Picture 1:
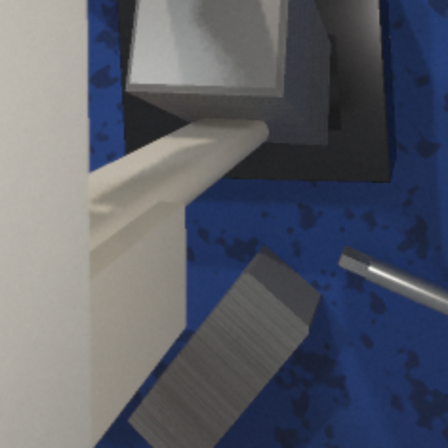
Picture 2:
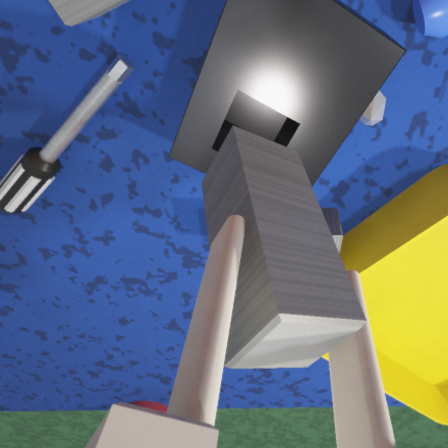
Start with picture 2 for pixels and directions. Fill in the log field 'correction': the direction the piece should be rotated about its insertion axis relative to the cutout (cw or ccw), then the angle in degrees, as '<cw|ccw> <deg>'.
ccw 2.8
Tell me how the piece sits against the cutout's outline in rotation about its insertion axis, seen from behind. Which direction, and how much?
Clockwise, 2.8 degrees
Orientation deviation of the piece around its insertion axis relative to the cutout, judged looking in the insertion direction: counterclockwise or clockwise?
clockwise
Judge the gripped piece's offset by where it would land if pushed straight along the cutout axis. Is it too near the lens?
No
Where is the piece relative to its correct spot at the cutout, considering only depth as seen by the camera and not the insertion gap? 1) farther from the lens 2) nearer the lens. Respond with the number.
1
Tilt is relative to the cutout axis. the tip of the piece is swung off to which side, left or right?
left
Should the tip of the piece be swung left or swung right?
It should be swung right.
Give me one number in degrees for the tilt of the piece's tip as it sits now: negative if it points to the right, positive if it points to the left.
+16.1°
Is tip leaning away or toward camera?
toward
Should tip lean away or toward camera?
away
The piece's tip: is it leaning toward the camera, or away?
toward
